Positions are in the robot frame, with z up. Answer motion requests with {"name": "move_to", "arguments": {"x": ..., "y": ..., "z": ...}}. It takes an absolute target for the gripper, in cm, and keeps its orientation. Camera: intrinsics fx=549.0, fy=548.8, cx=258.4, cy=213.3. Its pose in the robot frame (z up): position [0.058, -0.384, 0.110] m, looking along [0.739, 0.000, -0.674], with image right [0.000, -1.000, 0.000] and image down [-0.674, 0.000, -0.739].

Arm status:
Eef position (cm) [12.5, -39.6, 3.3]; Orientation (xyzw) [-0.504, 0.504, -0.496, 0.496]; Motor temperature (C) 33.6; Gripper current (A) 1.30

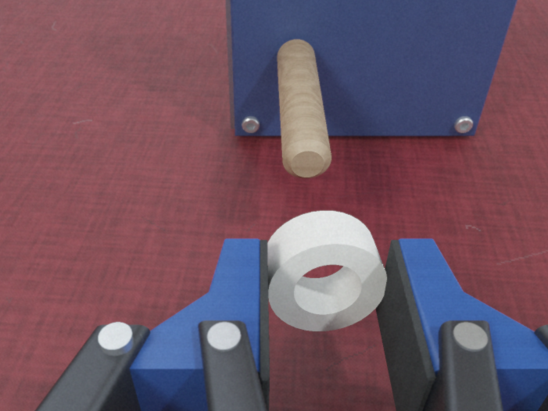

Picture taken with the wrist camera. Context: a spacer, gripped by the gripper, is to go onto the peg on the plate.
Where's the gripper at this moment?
[12.5, -39.6, 3.3]

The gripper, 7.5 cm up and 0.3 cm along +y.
{"name": "move_to", "arguments": {"x": 12.5, "y": -39.3, "z": 10.8}}

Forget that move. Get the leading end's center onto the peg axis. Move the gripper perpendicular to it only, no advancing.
{"name": "move_to", "arguments": {"x": 12.5, "y": -39.6, "z": 3.3}}

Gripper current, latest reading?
1.30 A
